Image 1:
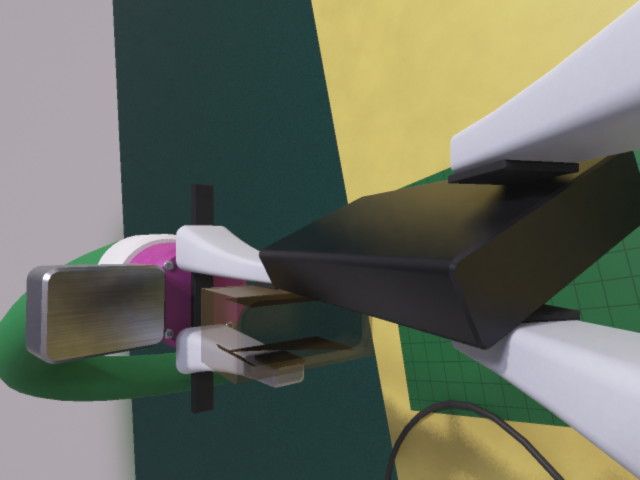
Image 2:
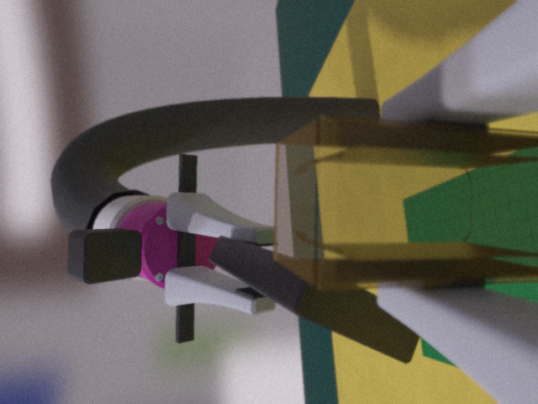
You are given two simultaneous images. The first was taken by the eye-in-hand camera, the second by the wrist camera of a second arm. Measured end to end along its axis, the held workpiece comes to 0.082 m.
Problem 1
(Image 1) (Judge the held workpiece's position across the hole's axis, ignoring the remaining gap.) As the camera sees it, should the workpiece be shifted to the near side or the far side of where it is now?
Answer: the far side

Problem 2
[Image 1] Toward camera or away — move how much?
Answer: 6.0 mm away from the camera.

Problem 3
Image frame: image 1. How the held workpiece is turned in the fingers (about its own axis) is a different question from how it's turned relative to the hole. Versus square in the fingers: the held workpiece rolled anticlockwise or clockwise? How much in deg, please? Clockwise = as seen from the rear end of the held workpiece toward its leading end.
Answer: Anticlockwise, 26°

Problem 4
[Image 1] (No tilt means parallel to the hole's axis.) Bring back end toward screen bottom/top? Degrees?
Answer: Toward screen top, 2°

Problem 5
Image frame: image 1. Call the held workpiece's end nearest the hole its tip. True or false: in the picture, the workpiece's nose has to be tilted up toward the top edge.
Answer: False

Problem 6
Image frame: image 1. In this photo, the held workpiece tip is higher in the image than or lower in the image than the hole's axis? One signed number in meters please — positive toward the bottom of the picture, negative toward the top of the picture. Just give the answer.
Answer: -0.0290

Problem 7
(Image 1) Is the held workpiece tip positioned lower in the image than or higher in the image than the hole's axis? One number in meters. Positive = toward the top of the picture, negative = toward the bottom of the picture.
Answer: +0.0290

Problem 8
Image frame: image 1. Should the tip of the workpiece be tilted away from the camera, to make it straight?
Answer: No

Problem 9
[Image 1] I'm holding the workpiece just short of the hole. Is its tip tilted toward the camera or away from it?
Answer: Away from the camera.

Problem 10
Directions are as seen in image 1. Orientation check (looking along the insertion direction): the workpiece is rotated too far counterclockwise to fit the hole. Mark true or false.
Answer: True
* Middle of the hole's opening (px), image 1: (312, 330)
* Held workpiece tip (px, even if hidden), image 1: (322, 240)
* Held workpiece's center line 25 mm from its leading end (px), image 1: (362, 239)
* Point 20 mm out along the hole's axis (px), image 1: (350, 341)
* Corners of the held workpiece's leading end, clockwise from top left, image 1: (258, 252), (364, 196), (378, 229), (275, 288)
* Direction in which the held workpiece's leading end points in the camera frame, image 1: [-0.42, 0.01, 0.91]
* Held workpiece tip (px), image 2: (365, 317)
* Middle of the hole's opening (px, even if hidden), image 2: (382, 203)
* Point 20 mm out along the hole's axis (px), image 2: (346, 203)
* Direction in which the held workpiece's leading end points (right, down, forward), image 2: [0.40, 0.00, -0.92]
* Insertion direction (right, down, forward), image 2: [0.23, 0.01, -0.97]
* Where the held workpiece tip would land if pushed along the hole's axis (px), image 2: (378, 326)
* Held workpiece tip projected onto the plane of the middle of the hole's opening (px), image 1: (311, 240)
